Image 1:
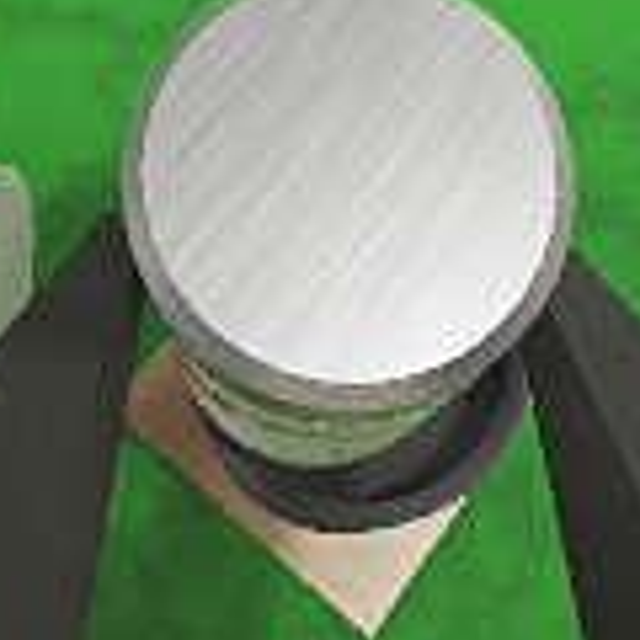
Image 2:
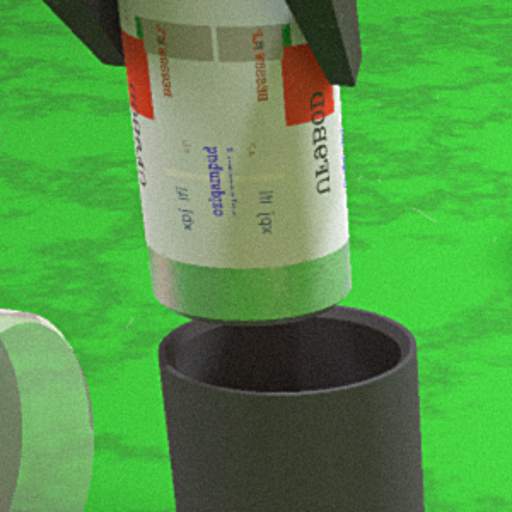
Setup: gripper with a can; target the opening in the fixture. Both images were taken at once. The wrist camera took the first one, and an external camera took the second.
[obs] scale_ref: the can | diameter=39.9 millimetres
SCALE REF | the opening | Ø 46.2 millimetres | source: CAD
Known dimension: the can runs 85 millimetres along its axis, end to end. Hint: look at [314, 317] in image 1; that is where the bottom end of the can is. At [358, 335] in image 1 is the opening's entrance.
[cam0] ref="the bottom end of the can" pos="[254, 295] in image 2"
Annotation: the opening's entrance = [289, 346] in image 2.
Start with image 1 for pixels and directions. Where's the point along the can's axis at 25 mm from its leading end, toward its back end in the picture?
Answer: [321, 286]

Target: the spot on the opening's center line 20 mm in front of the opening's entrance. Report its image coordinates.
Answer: [367, 314]

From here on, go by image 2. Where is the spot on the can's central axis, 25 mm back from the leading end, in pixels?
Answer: [243, 177]

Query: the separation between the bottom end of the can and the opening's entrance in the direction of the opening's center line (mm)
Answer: 10.4

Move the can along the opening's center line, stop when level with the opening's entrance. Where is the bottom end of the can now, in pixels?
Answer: [258, 342]

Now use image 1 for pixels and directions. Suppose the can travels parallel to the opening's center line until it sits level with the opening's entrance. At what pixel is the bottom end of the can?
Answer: [312, 328]

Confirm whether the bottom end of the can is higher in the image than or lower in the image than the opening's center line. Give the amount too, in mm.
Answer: 1.1 mm higher
